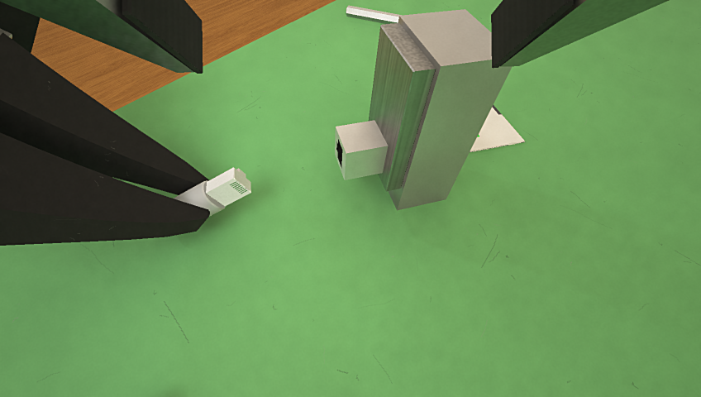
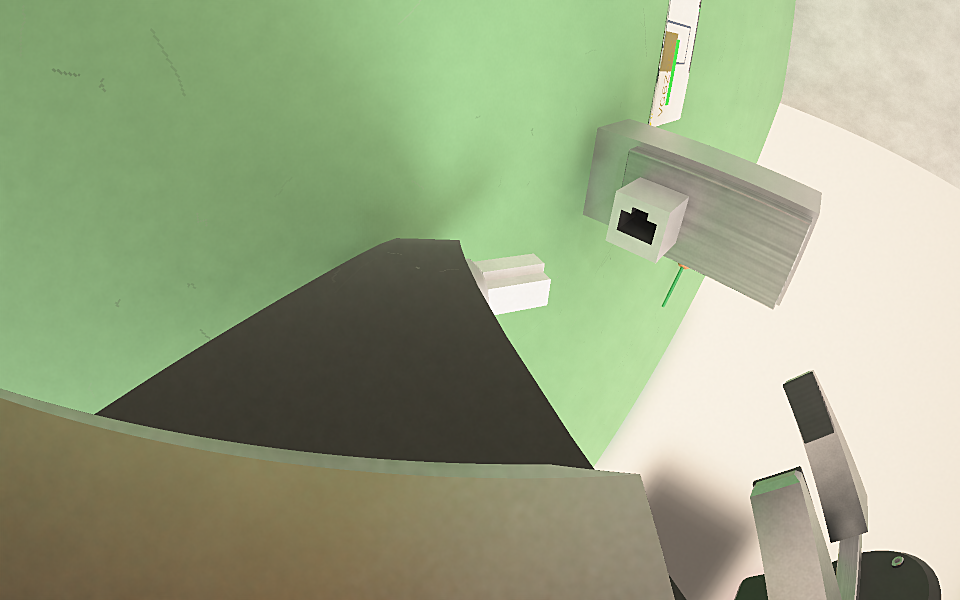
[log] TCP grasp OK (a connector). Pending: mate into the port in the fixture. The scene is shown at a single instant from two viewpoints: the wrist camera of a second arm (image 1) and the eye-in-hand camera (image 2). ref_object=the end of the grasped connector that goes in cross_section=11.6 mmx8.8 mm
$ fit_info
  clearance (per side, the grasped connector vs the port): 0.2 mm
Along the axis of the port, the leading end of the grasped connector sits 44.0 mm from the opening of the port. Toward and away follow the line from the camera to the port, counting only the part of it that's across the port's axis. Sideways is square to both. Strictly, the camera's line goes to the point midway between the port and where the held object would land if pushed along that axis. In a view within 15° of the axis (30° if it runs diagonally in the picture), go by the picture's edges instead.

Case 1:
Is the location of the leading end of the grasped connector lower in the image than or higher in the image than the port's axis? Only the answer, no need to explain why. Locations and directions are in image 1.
Lower
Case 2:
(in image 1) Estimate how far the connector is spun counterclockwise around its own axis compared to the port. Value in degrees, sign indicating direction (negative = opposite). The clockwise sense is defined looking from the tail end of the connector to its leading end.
5
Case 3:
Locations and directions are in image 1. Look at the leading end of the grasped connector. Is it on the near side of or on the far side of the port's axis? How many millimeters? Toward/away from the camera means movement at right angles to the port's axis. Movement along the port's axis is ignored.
Far side, 4 mm
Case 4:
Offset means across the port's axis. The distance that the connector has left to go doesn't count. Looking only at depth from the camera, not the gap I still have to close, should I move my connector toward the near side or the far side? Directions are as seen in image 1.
Toward the near side.
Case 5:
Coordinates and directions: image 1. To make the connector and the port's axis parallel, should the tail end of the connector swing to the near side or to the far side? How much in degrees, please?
Near side, 22°
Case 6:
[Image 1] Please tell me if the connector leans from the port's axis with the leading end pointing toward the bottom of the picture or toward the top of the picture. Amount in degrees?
Up, 16°
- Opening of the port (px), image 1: (340, 153)
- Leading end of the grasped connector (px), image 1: (242, 180)
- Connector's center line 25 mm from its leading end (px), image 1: (197, 204)
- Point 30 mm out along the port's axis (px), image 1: (273, 165)
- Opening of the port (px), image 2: (636, 227)
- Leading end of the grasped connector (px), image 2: (537, 279)
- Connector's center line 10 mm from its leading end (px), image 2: (497, 286)
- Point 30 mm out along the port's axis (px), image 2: (587, 265)
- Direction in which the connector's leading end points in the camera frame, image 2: [0.93, -0.16, 0.34]
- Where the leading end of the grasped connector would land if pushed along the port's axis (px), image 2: (620, 221)
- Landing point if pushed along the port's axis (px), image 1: (339, 162)
